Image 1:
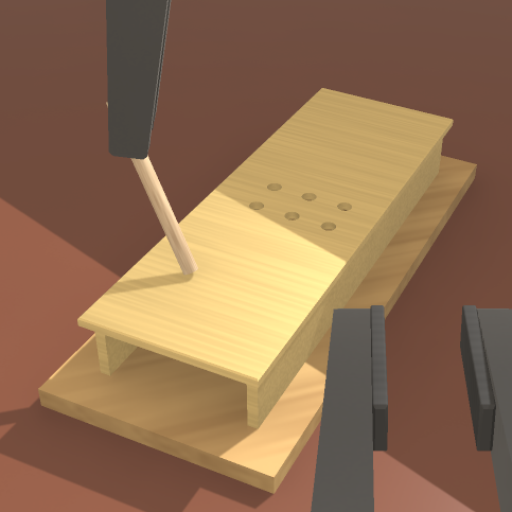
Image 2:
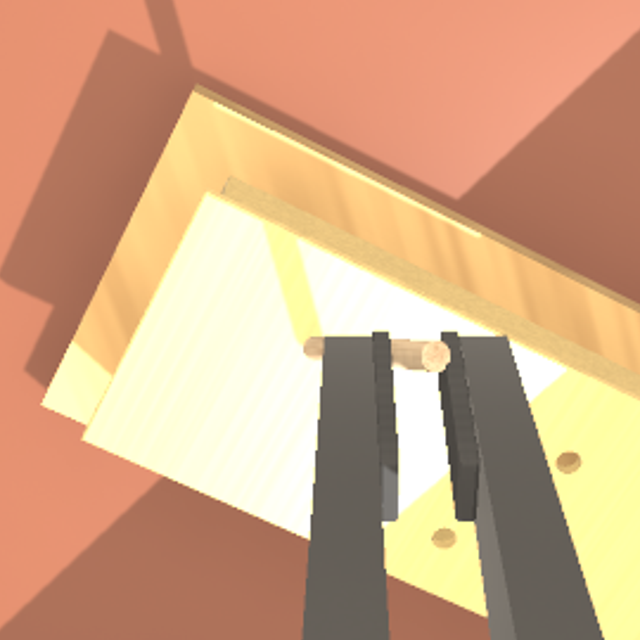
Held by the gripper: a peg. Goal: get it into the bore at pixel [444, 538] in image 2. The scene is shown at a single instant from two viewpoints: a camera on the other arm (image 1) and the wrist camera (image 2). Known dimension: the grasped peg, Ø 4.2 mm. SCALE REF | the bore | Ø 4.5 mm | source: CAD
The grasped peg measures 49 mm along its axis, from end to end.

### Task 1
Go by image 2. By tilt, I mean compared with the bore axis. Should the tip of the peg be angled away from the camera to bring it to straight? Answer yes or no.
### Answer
no

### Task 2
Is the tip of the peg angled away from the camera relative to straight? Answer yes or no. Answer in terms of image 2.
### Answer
yes

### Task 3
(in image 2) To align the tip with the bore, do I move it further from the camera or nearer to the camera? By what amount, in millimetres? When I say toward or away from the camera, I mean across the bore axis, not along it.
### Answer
Further, 39.9 mm

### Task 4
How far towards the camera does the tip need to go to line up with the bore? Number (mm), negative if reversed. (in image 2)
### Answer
-39.9

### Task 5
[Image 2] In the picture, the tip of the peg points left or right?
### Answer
left

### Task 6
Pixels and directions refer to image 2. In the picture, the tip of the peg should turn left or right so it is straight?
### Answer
right
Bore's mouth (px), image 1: [328, 226]
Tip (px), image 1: [190, 271]
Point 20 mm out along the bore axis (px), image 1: [331, 167]
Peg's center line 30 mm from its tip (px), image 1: [144, 168]
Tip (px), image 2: [315, 348]
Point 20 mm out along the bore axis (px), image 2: [454, 606]
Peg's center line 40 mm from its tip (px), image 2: [408, 354]
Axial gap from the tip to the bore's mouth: 1.2 mm
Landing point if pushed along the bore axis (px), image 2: [315, 345]
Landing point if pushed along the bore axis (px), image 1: [191, 274]
